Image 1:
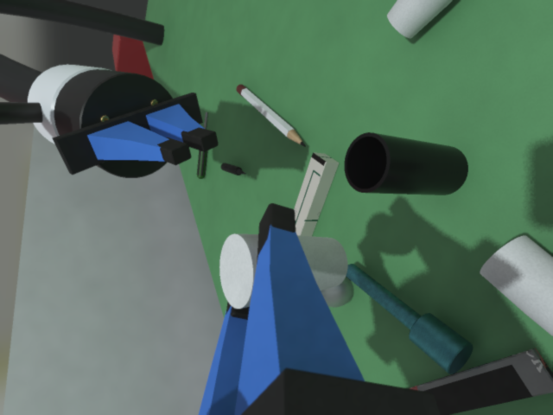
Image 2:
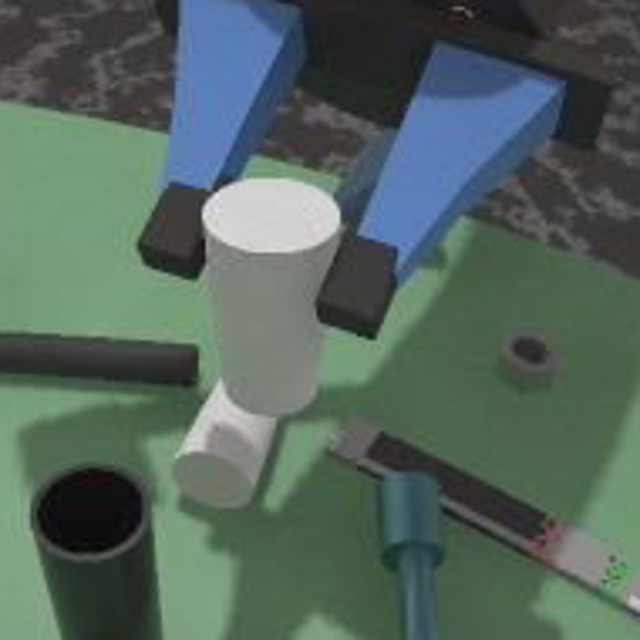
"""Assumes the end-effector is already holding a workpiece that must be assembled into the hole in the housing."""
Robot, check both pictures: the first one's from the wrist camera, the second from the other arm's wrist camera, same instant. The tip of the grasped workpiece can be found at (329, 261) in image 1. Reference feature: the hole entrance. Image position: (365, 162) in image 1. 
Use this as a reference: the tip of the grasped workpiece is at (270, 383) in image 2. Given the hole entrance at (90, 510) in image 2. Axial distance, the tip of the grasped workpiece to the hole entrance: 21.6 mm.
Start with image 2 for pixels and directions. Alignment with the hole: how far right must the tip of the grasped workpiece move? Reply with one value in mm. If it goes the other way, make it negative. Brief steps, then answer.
Tip at (270, 383), hole at (90, 510)
Gap along the axis ≈ 21.6 mm
Pushed straight in, it lands at (265, 452)
Its miss has a component of 178.6 px right
Scale that way ≈ 4.71 px/mm
Offset = 178.6 / 4.71 = 37.9 mm
Final answer: -37.9

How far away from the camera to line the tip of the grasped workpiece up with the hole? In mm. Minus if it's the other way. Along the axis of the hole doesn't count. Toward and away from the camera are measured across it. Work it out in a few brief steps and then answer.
Image 2: tip at (270, 383), hole at (90, 510)
Image 1: tip at (329, 261), hole at (365, 162)
Let g be the gap along the axis, d the offset away from image 2's camera, and s the offset to the right in image 2
s ≈ 37.9 mm
In image 2 it looks 19.1 mm out along the axis: 0.61 g + 0.78 d - 0.12 s = 19.1
In image 1 it looks 8.2 mm out along the axis: 0.68 g - 0.72 d + 0.09 s = 8.2
Solving: g = 21.4 mm, d = 13.6 mm
Final answer: -13.6

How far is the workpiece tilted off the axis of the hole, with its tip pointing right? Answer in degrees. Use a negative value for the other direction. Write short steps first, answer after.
Tip at (270, 383)
30 mm back along its center line: (271, 264)
If it were straight, that would be at (277, 266)
The difference has a component of 5.4 px left
At about 5.61 px/mm, that's 5.4 / 5.61 = 1.0 mm
Its back end leans asin(1.0 / 30) = 2° that way, so its tip points right
Final answer: 2
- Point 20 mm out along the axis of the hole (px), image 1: (330, 159)
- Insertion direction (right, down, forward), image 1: [0.84, 0.01, 0.54]
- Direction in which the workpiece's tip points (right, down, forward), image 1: [0.83, 0.03, 0.56]
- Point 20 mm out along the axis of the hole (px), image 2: (79, 447)
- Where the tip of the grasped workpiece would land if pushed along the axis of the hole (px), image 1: (368, 257)

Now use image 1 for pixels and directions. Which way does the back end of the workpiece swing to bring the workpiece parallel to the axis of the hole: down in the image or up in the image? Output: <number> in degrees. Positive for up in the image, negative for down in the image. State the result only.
-1
